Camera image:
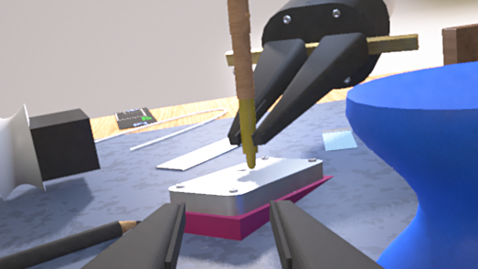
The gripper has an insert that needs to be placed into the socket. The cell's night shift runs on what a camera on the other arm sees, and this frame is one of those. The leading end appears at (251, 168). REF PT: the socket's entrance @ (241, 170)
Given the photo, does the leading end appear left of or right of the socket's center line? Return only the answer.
right

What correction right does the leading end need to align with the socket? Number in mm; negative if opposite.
-5.2

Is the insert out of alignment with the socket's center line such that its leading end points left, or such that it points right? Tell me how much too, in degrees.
0 deg

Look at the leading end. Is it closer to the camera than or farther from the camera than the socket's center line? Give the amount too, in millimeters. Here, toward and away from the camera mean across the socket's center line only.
Can't tell exactly from this view: probably between 9.0 mm closer and 3.0 mm farther. I'd look again from closer, or from another side.

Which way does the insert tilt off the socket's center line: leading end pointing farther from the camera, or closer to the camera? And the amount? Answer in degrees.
0 deg

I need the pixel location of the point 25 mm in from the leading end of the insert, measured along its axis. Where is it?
(247, 118)

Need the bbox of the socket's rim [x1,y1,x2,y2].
[236, 169, 247, 171]

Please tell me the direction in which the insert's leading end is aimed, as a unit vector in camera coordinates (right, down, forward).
[0.08, 0.98, 0.17]

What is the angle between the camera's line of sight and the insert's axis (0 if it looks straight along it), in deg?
80

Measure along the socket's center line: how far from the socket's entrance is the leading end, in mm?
0.7 mm

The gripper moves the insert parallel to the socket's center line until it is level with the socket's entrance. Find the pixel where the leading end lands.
(252, 169)

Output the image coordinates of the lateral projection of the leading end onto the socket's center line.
(241, 169)

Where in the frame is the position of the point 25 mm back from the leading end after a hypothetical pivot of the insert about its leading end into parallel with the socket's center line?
(247, 118)
